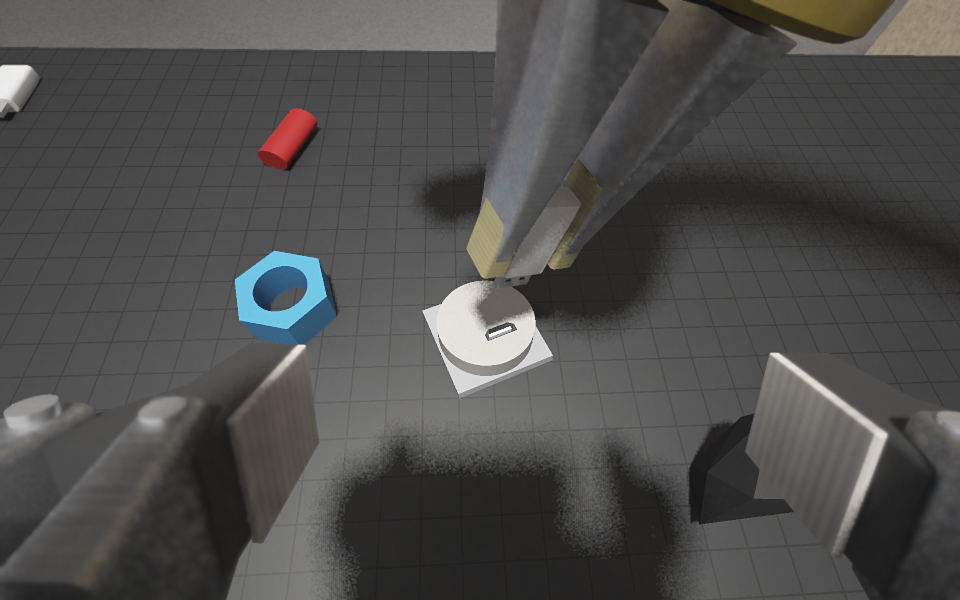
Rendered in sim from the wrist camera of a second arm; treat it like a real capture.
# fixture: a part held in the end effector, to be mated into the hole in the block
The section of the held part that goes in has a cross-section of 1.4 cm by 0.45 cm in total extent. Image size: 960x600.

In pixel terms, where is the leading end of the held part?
(508, 282)
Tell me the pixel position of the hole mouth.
(500, 330)
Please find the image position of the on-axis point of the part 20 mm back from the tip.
(527, 245)
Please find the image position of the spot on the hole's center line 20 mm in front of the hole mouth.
(502, 307)
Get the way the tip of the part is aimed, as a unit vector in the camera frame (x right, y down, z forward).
[-0.29, 0.63, 0.72]
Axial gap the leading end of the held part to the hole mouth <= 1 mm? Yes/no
no
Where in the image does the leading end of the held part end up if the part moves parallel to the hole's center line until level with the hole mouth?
(503, 332)
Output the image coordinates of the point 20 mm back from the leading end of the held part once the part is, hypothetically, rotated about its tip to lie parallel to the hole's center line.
(512, 249)
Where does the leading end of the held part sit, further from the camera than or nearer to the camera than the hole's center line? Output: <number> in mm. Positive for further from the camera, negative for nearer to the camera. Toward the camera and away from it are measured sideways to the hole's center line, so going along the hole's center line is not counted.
-1.0
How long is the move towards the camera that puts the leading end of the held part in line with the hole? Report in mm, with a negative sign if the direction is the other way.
-1.0
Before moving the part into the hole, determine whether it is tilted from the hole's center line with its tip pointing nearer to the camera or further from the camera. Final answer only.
nearer
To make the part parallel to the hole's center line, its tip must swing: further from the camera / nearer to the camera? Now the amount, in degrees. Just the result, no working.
further, 9°
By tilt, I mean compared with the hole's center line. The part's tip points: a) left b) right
a
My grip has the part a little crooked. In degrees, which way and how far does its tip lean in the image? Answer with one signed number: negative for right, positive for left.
16°
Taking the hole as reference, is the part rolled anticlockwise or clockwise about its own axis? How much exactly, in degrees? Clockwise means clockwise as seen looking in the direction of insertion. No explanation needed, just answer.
0°
